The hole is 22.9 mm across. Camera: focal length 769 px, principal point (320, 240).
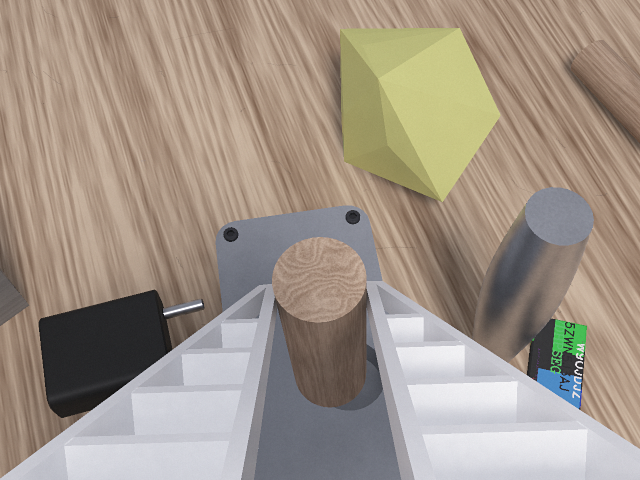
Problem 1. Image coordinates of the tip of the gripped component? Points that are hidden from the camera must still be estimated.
(330, 372)
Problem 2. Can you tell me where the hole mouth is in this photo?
(348, 374)
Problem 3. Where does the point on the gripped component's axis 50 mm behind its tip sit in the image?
(320, 288)
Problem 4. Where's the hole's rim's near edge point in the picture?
(348, 410)
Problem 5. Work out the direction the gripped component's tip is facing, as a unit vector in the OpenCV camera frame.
[0.05, 0.48, 0.87]
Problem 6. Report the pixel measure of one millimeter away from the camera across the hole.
3.1
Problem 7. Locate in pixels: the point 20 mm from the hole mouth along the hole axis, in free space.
(350, 351)
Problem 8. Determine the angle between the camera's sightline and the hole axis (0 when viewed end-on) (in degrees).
19 degrees
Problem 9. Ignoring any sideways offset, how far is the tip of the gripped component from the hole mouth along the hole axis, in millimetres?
41.5 mm
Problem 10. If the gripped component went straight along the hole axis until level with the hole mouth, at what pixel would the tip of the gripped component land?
(330, 417)
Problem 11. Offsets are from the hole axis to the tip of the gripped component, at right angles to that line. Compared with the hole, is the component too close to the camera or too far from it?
Too close
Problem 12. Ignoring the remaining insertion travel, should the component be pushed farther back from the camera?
Yes.
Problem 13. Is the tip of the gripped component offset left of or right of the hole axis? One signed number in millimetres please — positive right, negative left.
-5.2
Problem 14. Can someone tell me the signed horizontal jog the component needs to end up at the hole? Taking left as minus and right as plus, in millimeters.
+5.2 mm
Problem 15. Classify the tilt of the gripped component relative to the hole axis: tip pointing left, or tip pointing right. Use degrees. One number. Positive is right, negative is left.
2
